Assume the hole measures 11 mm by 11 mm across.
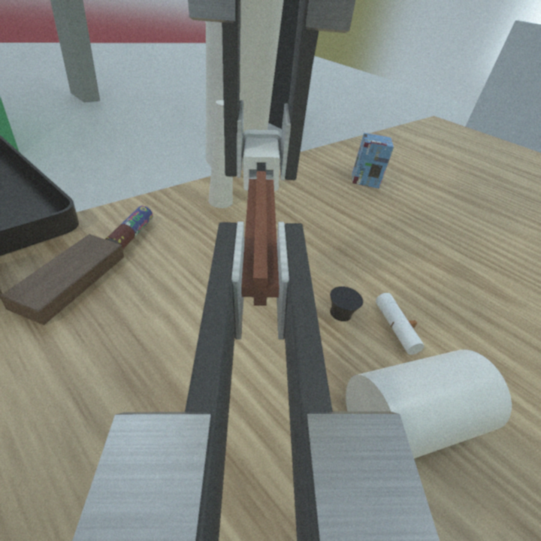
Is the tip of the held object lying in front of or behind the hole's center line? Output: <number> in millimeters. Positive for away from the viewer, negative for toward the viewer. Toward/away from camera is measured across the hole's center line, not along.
0.0
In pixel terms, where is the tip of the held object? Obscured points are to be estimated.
[261, 183]
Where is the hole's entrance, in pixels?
[261, 174]
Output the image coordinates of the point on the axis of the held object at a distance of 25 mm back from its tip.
[261, 213]
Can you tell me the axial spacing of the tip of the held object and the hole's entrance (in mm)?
8.7
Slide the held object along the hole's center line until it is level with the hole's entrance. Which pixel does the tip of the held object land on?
[261, 174]
